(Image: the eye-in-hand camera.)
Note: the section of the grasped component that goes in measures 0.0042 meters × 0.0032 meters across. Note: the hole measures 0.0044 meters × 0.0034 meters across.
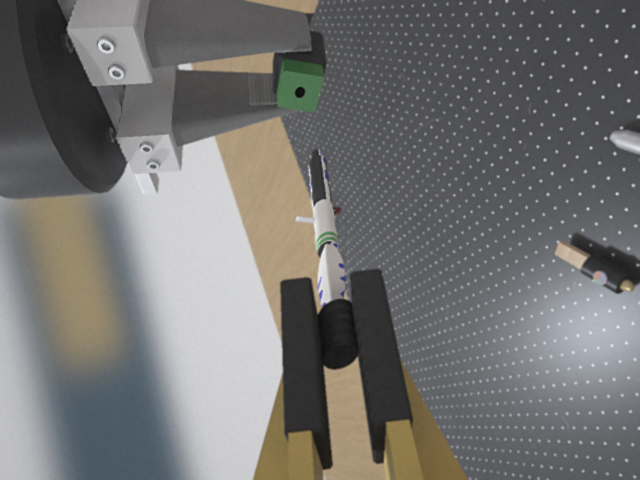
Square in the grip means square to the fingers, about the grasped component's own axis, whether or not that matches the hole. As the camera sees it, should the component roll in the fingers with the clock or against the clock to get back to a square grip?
against the clock
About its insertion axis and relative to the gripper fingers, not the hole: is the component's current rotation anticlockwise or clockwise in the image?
clockwise
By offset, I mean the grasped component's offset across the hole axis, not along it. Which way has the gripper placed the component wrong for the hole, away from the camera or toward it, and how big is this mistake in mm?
Toward the camera, 0.9 mm.
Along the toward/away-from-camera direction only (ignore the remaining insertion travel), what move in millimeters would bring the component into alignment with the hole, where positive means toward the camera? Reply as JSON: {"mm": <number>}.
{"mm": -0.9}
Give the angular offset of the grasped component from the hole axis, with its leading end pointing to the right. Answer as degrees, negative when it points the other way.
-1
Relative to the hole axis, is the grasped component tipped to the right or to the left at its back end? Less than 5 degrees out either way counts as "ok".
ok
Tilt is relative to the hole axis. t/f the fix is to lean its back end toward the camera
false
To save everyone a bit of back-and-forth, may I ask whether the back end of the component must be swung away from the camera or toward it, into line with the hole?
Away
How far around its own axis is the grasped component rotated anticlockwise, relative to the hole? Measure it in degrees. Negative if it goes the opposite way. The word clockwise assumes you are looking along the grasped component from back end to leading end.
-1
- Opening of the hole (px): (300, 92)
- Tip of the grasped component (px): (316, 153)
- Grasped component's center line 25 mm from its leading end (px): (323, 218)
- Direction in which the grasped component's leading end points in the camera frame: [-0.08, -0.75, 0.66]
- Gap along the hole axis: 28.6 mm
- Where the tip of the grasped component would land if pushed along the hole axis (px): (310, 89)
